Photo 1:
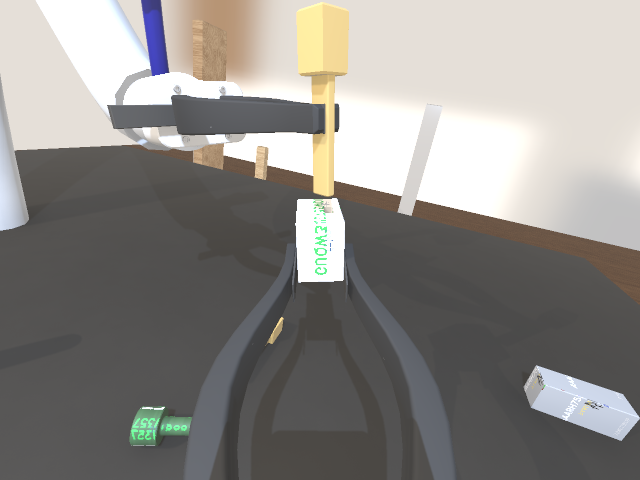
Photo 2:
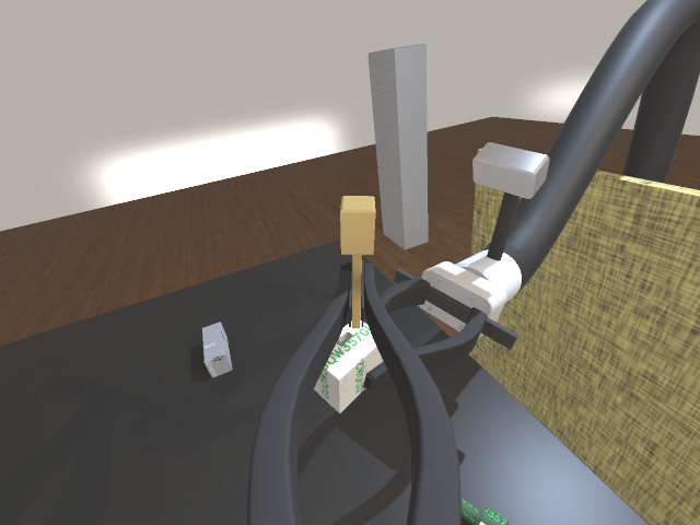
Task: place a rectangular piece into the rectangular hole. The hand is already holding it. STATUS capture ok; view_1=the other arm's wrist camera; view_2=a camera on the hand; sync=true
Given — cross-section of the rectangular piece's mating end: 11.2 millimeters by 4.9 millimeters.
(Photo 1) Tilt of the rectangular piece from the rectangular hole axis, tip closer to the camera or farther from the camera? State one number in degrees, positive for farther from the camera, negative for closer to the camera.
0.0
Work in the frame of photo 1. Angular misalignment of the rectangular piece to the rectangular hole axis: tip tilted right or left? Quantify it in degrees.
0.0°
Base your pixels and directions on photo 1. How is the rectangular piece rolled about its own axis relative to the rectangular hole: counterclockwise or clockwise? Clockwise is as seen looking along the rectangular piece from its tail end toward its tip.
Counterclockwise
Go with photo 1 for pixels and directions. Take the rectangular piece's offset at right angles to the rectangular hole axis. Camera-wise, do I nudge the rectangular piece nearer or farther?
farther
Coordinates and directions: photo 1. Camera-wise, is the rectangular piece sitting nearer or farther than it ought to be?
nearer
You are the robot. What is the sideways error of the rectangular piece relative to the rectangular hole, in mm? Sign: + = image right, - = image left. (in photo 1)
-3 mm
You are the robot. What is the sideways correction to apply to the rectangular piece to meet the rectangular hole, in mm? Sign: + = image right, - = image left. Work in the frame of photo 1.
+3 mm
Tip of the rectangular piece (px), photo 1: (323, 194)
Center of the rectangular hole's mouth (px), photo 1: (328, 210)
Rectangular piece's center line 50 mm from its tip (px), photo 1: (323, 88)
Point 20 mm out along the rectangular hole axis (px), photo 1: (328, 174)
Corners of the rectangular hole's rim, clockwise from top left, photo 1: (323, 207), (332, 206), (334, 213), (324, 213)
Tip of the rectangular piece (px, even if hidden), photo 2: (356, 322)
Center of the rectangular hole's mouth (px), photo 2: (344, 338)
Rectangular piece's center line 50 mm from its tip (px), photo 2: (357, 255)
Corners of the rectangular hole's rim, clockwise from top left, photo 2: (334, 341), (347, 331), (353, 335), (340, 346)
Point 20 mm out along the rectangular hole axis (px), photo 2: (343, 315)
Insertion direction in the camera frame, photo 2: [0.00, 0.80, 0.60]
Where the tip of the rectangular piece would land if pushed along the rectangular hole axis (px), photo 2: (356, 334)
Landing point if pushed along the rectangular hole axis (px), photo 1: (323, 214)
